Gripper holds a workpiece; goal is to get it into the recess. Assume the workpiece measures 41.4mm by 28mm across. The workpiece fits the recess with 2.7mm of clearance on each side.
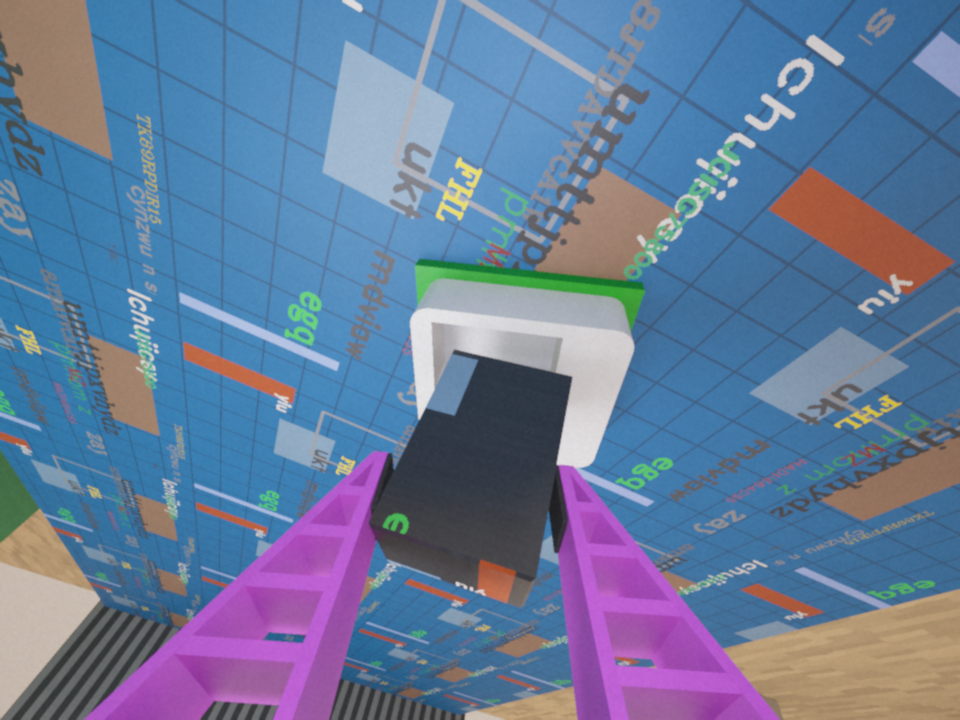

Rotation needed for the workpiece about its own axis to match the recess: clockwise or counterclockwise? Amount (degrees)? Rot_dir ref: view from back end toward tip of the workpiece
0°

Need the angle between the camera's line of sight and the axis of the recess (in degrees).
40°

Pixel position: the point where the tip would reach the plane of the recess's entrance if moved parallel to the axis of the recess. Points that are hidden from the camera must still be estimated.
[511, 374]

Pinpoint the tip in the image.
[509, 386]

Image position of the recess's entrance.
[493, 366]

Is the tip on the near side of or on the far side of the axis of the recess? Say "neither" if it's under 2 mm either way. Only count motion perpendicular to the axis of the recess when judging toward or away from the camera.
Far side

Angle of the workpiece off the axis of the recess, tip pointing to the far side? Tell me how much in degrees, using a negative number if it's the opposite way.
-8

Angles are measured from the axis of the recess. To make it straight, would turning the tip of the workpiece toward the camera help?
No

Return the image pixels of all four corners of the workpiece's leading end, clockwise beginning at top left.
[457, 349], [570, 375], [557, 420], [459, 396]

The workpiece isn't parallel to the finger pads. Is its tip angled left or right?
Right

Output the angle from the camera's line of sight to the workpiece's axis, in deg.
51°

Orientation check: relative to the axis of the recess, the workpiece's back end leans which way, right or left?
Left

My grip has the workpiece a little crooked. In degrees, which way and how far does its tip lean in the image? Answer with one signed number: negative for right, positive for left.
-7°

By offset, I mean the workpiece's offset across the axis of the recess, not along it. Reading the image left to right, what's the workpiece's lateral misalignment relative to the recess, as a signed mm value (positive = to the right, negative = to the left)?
+7 mm

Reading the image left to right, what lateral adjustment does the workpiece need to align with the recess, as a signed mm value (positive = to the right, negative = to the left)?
-7 mm

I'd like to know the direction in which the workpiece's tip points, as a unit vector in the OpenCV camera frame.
[0.29, -0.69, 0.66]

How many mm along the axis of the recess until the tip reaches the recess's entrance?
7 mm

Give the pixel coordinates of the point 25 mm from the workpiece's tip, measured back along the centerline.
[490, 443]
